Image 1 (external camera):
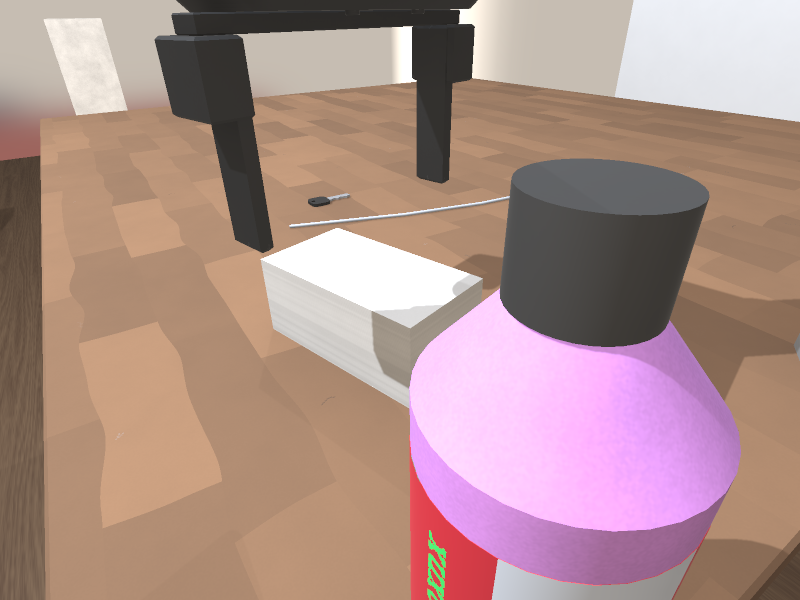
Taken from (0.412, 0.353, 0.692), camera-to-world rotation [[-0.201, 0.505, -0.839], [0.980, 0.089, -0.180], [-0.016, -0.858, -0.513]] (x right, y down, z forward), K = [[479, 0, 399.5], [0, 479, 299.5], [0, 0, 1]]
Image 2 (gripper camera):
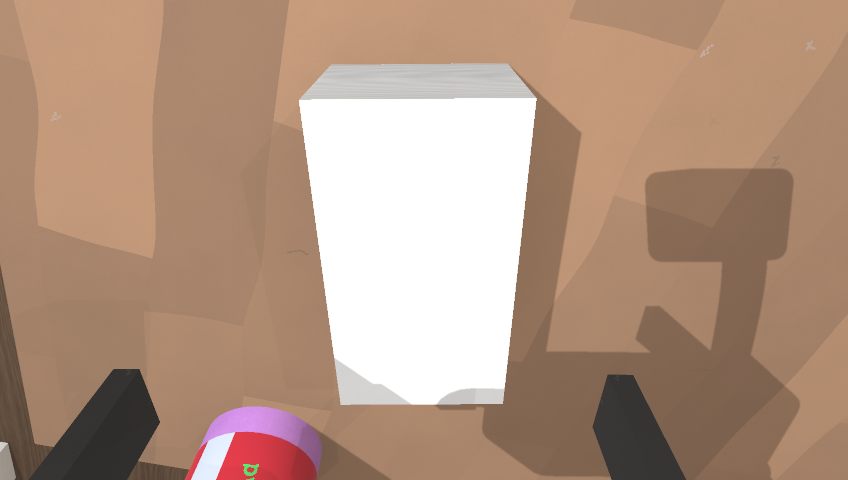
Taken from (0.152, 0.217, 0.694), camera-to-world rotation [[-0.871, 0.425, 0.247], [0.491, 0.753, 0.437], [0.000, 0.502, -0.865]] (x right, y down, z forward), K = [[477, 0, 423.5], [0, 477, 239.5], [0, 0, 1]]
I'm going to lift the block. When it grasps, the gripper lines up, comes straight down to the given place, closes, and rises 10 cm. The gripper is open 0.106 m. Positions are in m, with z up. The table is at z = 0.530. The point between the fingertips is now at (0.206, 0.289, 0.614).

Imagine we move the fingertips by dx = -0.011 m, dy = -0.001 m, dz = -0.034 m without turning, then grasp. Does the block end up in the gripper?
No

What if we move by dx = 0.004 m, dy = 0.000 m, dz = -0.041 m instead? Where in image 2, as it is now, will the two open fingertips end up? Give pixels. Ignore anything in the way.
(208, 295) and (545, 299)

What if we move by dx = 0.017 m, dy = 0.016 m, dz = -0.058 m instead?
(229, 312) and (517, 316)

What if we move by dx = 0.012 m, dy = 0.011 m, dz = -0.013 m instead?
(173, 394) and (553, 398)
